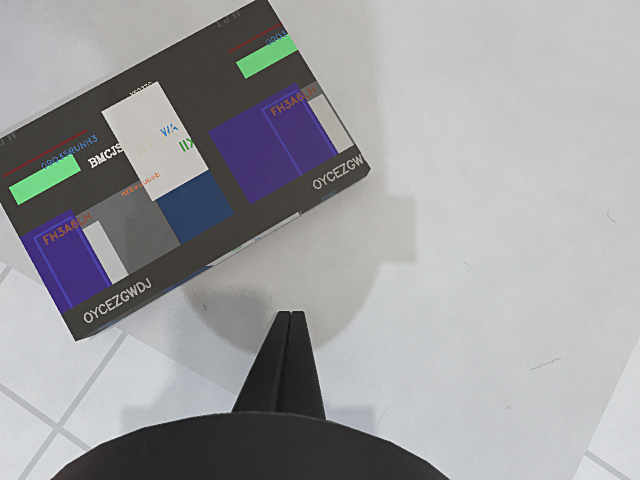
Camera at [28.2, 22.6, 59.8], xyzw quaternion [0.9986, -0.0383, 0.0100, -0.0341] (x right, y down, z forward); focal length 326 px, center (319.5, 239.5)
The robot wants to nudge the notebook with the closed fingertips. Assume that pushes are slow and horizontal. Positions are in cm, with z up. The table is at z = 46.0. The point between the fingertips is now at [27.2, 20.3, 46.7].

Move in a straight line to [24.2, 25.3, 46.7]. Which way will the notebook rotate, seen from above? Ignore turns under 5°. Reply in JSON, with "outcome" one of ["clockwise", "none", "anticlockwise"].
{"outcome": "none"}

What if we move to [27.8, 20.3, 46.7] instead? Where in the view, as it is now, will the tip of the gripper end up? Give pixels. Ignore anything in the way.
[306, 319]
